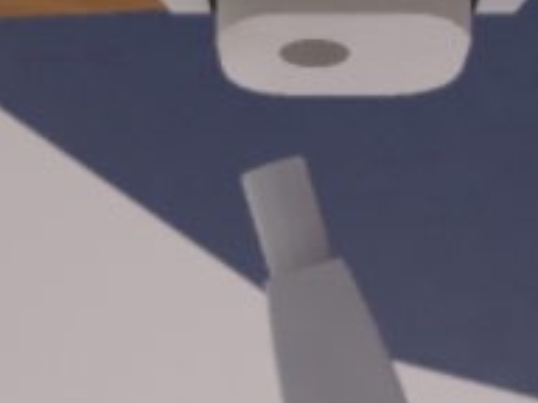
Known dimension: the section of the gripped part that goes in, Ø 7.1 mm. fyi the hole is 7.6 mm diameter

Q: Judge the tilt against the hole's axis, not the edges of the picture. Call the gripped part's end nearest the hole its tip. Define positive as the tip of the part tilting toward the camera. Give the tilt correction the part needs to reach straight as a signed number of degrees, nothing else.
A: -11
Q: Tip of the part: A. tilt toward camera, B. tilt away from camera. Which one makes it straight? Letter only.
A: B
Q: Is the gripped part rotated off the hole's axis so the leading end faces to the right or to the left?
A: Left
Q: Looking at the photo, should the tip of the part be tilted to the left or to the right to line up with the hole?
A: To the right.
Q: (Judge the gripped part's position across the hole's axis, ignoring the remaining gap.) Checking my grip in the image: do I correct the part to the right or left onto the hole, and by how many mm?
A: Right, 4.6 mm
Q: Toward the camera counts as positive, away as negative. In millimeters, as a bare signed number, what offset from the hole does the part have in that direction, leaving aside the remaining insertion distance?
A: -3.0
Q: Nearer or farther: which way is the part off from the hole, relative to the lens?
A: Farther
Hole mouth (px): (314, 53)
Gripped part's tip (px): (271, 166)
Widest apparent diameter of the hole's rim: 71 px
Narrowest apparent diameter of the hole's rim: 28 px
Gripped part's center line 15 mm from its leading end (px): (311, 301)
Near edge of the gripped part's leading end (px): (272, 162)
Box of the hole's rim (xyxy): [279, 39, 349, 67]
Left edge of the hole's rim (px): (278, 53)
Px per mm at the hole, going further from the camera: 3.8
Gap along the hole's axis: 10.8 mm
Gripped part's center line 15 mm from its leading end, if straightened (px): (272, 305)
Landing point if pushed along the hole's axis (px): (271, 64)
